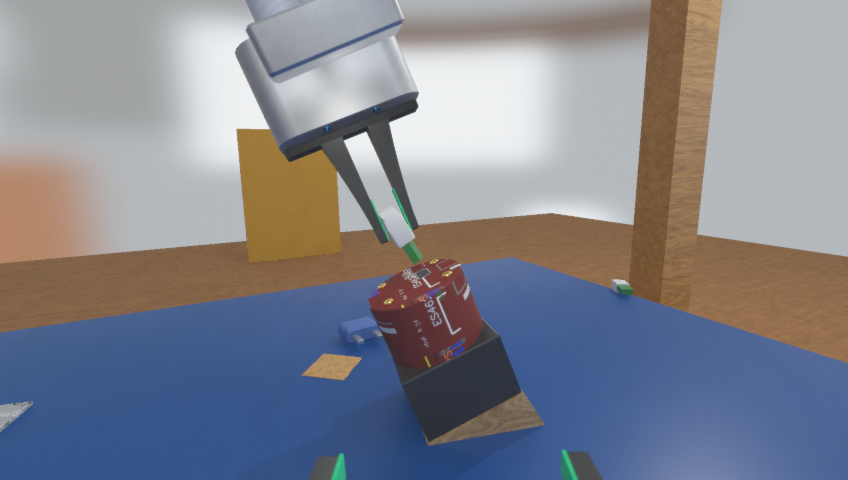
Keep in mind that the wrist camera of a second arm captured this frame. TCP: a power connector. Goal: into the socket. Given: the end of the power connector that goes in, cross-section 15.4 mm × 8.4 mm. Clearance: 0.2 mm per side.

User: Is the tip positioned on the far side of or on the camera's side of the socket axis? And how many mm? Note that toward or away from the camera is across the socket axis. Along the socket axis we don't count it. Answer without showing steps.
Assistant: 0 mm
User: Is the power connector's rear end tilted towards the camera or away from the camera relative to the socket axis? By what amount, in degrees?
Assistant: towards, 10 deg
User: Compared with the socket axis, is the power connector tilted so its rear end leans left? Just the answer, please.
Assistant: yes
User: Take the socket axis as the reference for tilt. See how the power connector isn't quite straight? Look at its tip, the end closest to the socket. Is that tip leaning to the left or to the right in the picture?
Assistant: Right
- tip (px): (416, 257)
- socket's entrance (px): (422, 273)
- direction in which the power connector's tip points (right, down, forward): [0.47, 0.78, 0.41]
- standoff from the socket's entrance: 13 mm
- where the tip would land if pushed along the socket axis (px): (422, 273)
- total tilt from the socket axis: 13 deg
